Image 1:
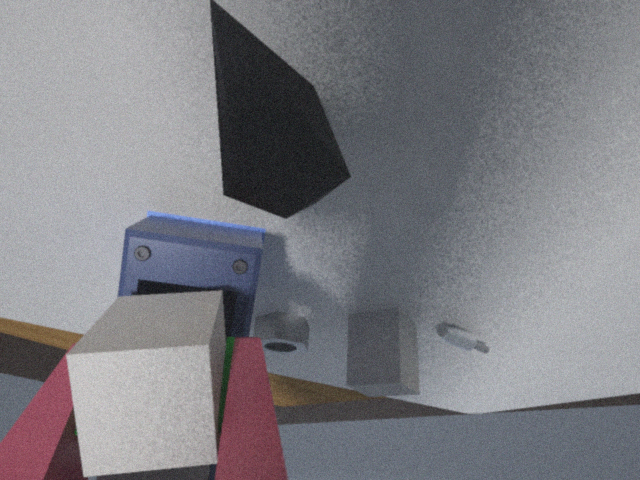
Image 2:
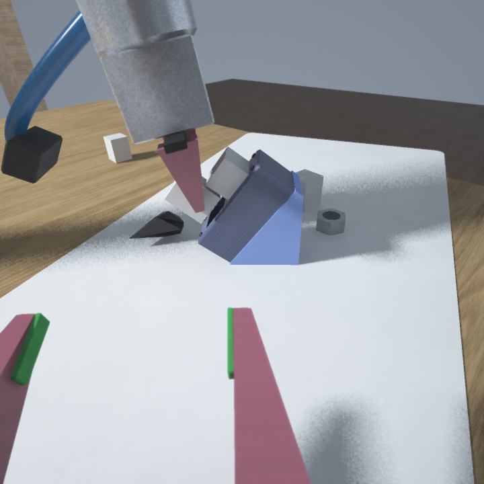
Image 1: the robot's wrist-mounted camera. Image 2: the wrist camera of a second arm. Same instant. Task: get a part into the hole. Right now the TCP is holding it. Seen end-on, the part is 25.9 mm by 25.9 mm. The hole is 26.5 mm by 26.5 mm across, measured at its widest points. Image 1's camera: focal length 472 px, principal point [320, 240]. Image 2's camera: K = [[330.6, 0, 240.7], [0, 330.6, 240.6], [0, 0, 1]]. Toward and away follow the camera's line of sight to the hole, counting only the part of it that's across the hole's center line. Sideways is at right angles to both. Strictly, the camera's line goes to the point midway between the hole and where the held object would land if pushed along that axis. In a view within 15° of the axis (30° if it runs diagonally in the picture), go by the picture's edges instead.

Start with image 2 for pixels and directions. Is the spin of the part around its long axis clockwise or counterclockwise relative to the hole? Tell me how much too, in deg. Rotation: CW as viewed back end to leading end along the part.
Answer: counterclockwise, 12°

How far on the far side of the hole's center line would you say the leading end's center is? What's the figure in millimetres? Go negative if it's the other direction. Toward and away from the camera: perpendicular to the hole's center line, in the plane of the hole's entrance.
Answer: -1

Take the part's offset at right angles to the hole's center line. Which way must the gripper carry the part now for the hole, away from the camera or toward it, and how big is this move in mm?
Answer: Away from the camera, 1 mm.

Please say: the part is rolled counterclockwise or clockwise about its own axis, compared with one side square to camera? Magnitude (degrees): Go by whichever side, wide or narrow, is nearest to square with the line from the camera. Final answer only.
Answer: clockwise, 16°

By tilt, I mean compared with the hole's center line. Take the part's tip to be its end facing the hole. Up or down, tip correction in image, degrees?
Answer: Up 2°

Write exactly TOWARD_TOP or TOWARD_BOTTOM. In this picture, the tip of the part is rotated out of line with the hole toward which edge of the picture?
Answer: TOWARD_BOTTOM
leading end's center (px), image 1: [175, 340]
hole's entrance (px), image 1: [182, 331]
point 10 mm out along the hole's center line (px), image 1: [176, 345]
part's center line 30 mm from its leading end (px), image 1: [150, 400]
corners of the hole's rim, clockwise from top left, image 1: [138, 279], [237, 292], [223, 381], [126, 371]
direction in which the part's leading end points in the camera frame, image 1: [-0.13, -0.20, 0.97]
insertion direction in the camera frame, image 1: [-0.13, -0.16, 0.98]
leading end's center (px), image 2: [210, 206]
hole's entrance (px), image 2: [216, 209]
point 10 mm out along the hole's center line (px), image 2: [206, 202]
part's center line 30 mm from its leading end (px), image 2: [179, 184]
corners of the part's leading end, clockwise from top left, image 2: [220, 189], [220, 198], [201, 223], [202, 212]
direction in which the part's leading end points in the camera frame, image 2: [0.79, 0.53, 0.31]
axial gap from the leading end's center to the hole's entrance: 6 mm
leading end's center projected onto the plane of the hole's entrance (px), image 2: [216, 209]
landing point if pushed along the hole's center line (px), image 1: [179, 332]
